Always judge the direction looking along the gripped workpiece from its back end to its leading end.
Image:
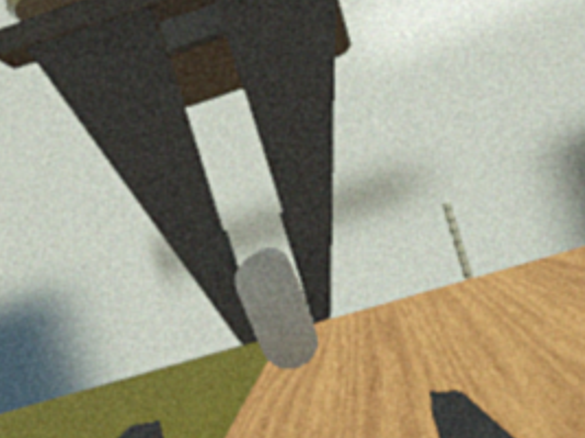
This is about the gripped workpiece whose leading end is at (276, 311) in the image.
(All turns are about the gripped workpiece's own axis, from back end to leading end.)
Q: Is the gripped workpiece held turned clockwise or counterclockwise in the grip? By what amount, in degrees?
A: 5° clockwise

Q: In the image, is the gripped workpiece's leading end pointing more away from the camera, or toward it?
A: Toward
